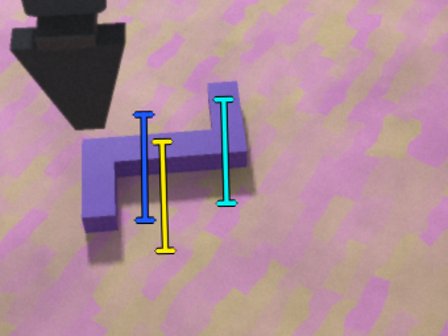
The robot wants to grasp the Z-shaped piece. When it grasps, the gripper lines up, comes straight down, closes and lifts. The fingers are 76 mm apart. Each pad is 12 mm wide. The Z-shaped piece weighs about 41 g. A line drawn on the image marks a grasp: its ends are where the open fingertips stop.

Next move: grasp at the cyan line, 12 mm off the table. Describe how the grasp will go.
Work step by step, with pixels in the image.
Open fingertips: (223, 99) and (226, 203)
Way in: a finger hits the Z-shaped piece at (215, 97).
Answer: A finger hits the Z-shaped piece on the way in.
